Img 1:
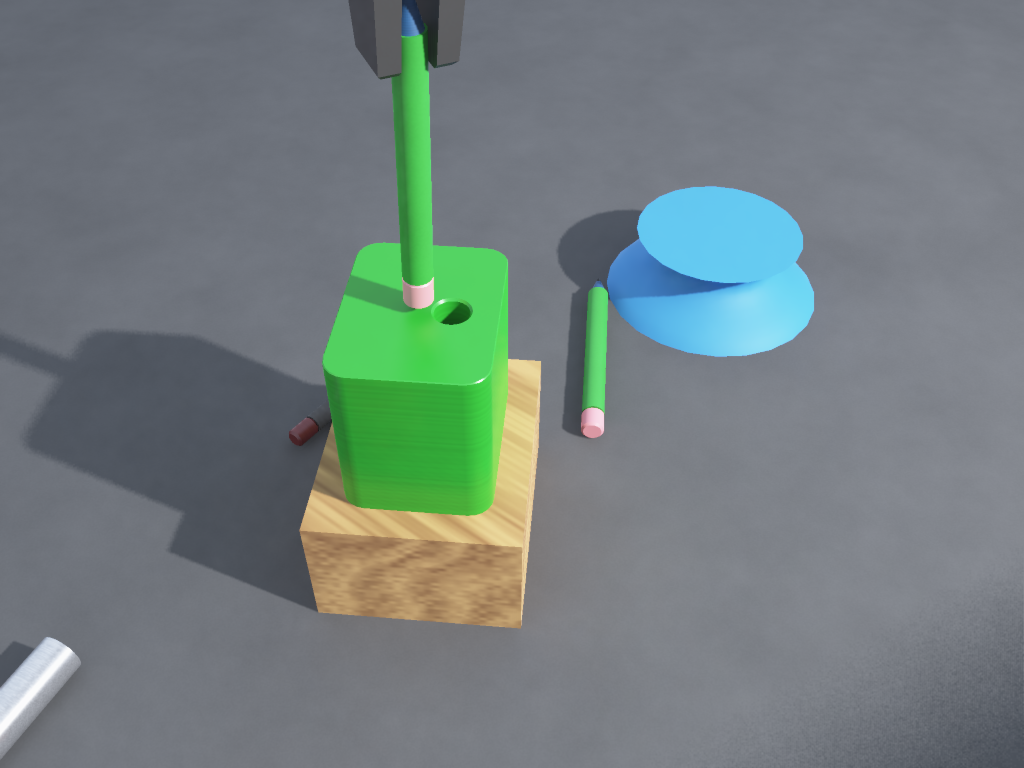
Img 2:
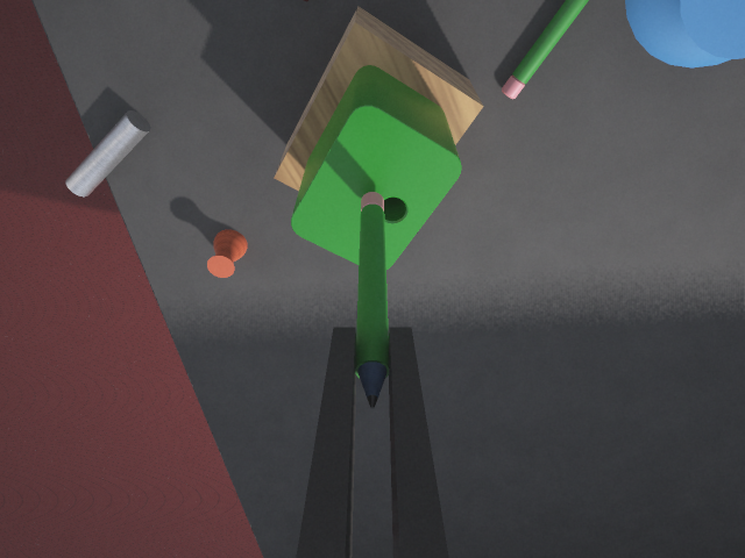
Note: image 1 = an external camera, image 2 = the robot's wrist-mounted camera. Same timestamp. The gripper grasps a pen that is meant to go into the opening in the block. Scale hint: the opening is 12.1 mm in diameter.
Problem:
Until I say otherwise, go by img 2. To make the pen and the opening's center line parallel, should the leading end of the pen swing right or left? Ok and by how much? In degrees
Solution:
0°
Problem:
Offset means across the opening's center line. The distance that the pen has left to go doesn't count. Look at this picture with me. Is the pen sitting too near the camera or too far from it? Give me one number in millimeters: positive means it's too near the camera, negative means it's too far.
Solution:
+6.5 mm
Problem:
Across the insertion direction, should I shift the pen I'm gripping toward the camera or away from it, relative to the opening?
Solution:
I should shift it away from the camera.
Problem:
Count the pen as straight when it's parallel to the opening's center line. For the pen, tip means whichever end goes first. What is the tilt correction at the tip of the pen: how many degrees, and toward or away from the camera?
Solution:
4° away from the camera
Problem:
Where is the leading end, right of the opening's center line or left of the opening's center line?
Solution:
Left
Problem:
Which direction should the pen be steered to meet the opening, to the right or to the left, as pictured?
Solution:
It should be steered to the right.
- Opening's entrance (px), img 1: (451, 311)
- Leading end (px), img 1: (418, 300)
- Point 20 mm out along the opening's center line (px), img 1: (449, 262)
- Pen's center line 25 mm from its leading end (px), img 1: (416, 240)
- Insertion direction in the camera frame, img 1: [0.00, 0.72, 0.70]
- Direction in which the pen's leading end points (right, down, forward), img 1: [-0.04, 0.68, 0.73]
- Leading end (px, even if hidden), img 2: (372, 200)
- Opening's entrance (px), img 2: (392, 210)
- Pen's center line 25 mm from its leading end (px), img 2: (372, 233)
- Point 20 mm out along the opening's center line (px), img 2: (393, 233)
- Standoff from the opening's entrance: 3.1 mm
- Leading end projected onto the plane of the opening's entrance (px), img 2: (372, 197)
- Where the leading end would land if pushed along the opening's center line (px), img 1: (419, 307)
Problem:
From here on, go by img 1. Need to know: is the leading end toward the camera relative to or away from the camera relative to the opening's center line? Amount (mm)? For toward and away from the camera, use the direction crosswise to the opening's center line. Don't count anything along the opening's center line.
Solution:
2.8 mm away
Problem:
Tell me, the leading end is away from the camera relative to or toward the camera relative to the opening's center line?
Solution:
Away
